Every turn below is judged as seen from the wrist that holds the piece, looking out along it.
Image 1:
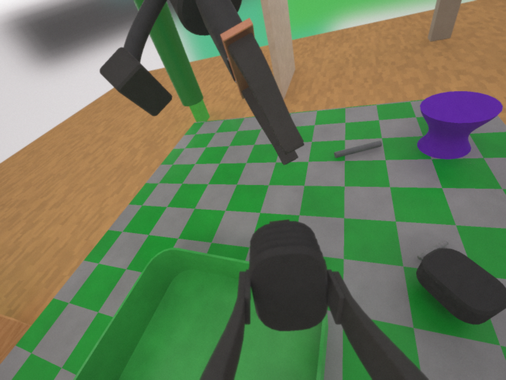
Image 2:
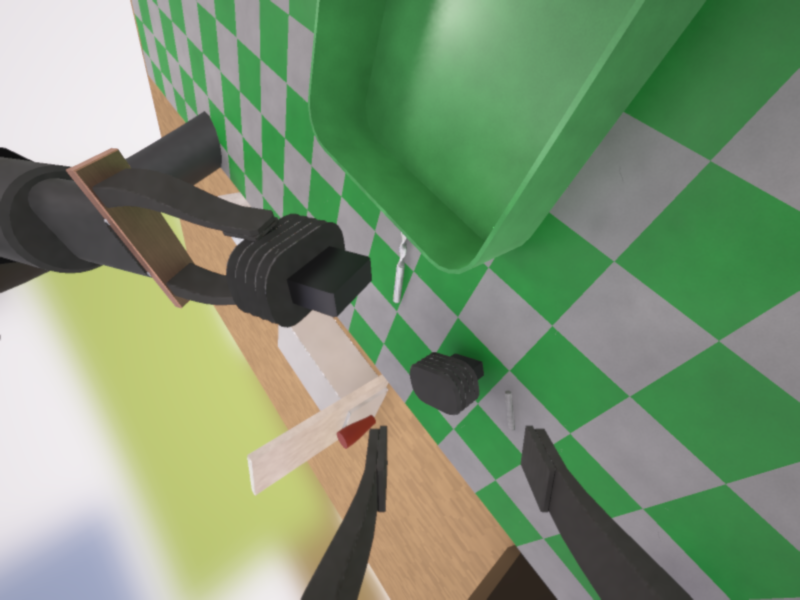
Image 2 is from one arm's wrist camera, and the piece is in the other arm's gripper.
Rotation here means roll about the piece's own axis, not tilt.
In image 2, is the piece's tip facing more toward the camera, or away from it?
Toward

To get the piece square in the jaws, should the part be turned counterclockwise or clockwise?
Clockwise
